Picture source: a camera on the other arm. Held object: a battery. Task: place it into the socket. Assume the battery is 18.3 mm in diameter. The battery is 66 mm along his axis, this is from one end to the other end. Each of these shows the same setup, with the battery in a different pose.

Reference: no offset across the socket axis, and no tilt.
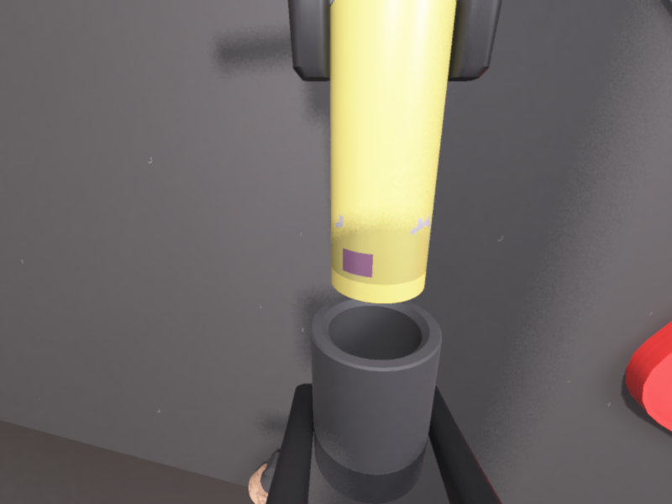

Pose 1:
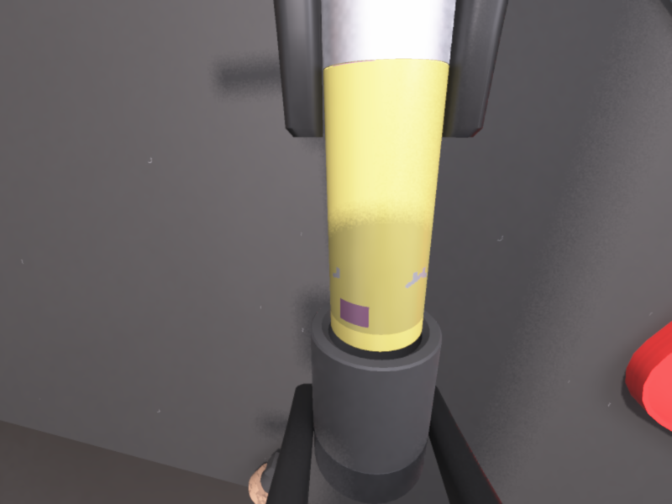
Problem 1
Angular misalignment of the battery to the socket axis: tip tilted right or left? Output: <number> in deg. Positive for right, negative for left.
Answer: 1
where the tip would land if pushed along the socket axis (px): (375, 329)
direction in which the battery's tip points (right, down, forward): [0.02, 0.92, 0.39]

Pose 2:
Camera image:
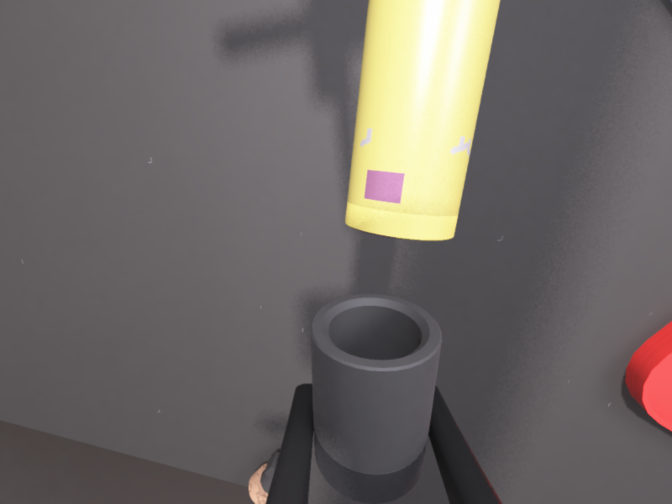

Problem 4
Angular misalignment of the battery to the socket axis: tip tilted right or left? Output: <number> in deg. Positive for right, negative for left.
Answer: -4
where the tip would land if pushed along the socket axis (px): (389, 337)
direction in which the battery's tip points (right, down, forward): [-0.10, 0.96, 0.25]

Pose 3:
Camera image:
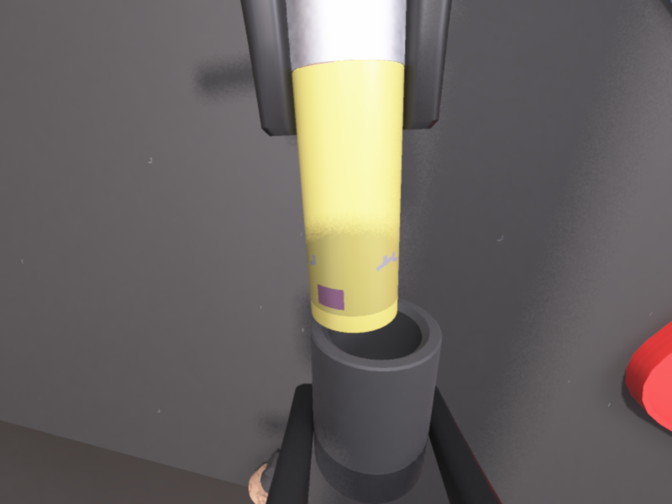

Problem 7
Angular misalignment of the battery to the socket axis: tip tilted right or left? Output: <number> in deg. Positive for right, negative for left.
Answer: 3
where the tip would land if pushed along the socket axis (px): (353, 317)
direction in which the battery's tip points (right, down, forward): [0.04, 0.93, 0.36]

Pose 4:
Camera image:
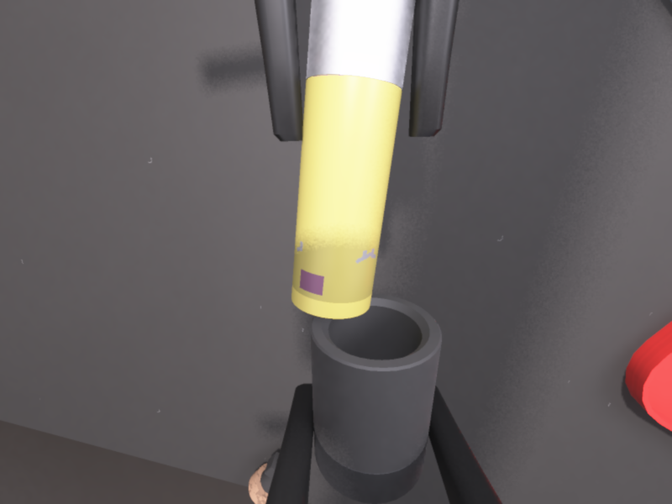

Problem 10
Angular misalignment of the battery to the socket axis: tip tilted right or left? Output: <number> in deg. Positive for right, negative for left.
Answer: -6
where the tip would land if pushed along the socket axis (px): (330, 304)
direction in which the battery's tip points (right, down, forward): [-0.10, 0.95, 0.29]

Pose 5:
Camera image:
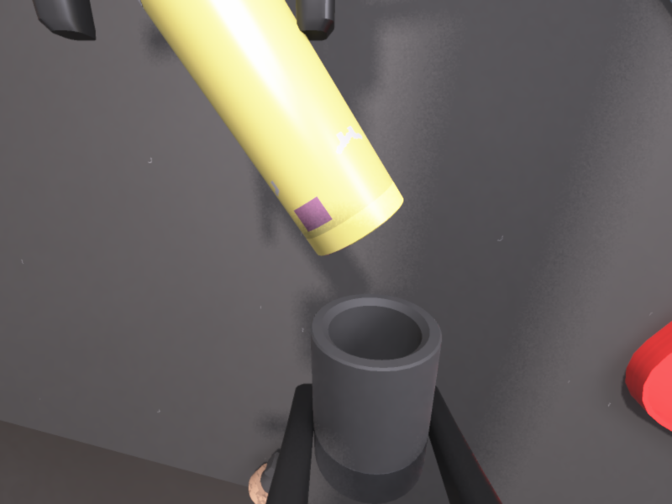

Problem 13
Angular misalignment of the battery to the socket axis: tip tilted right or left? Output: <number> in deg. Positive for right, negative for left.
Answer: 34
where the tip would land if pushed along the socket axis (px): (356, 328)
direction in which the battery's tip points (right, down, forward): [0.55, 0.80, 0.23]

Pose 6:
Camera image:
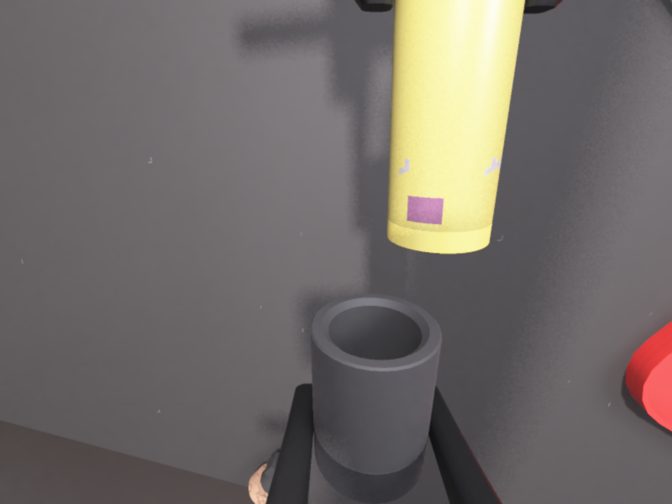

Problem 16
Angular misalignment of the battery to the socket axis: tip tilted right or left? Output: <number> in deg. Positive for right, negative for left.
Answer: 2
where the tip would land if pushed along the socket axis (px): (425, 324)
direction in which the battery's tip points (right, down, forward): [0.03, 0.94, 0.35]

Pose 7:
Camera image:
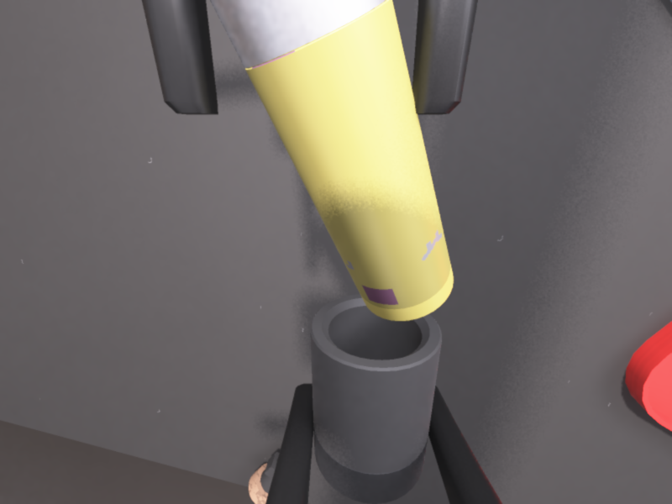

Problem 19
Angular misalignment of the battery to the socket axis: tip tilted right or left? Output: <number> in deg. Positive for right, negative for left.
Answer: 18
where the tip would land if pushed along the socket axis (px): (402, 323)
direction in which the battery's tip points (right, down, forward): [0.37, 0.71, 0.60]
